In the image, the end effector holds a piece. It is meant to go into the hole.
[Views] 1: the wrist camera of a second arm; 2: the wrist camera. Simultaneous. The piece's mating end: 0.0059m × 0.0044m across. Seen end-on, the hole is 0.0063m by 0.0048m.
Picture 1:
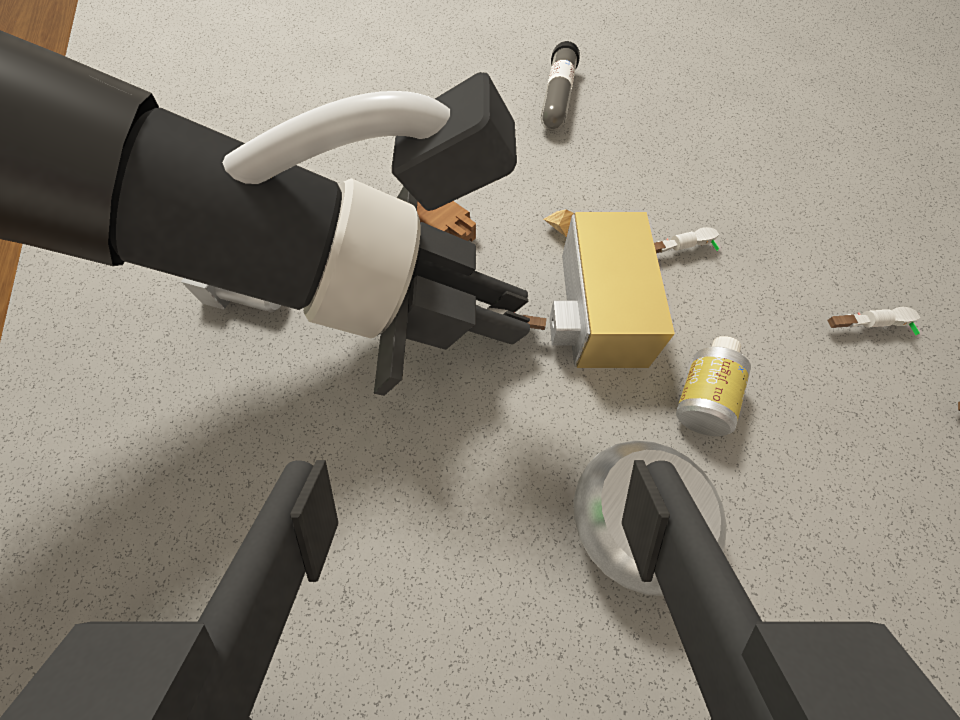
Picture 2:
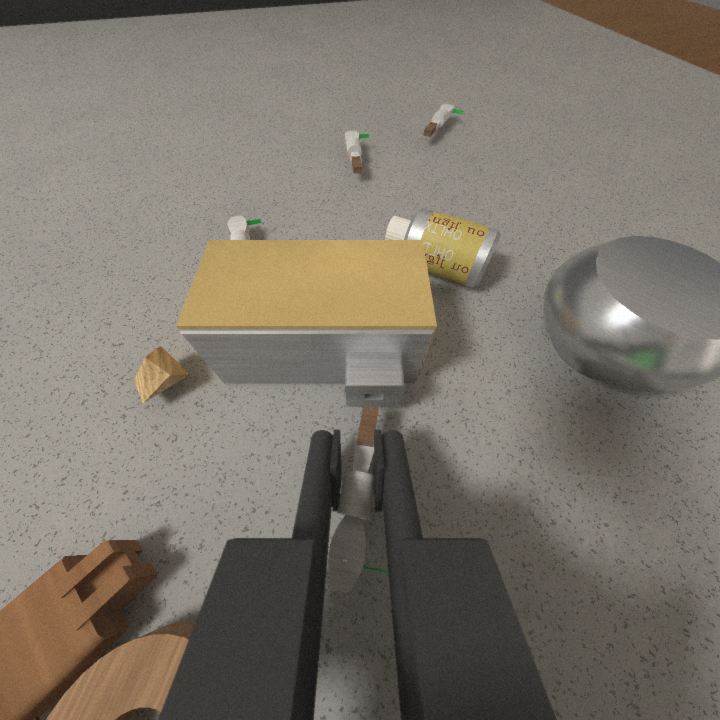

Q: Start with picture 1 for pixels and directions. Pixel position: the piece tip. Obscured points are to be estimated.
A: [545, 324]
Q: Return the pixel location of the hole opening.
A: [552, 323]
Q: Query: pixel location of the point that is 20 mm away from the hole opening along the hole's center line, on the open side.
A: [519, 323]
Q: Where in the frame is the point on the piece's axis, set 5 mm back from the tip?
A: [537, 323]
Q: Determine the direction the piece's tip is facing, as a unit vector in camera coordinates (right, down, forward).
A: [0.98, 0.15, -0.08]
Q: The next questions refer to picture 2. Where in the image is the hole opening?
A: [373, 396]
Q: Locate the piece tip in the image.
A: [370, 409]
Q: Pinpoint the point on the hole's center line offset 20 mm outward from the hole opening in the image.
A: [375, 450]
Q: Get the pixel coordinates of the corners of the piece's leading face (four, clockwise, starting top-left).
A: [363, 405], [378, 408], [378, 412], [362, 409]
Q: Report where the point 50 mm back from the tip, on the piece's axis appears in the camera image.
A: [344, 567]
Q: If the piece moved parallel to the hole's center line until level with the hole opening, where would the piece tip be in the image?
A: [370, 399]
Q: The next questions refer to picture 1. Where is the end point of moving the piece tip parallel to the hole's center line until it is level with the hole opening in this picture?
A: [551, 324]
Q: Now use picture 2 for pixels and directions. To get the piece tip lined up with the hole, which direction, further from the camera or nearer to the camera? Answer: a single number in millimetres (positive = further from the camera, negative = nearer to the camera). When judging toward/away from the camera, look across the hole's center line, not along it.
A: -2.7
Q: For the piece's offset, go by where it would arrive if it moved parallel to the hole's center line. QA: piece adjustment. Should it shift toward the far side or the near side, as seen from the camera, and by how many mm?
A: Near side, 2.7 mm
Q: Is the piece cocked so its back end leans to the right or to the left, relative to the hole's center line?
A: Left
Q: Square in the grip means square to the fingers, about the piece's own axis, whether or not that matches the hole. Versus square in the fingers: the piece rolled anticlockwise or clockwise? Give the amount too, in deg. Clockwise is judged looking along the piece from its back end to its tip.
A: Can't tell exactly from this view: probably between 25° clockwise and 5° anticlockwise. I'd look again from closer, or from another side.
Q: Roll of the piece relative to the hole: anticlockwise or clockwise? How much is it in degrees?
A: Can't tell exactly from this view: probably between 23° clockwise and 7° anticlockwise. A closer look or another angle would help.
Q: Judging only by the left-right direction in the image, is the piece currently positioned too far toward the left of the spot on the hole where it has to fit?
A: Yes
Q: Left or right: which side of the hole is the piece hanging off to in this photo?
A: left
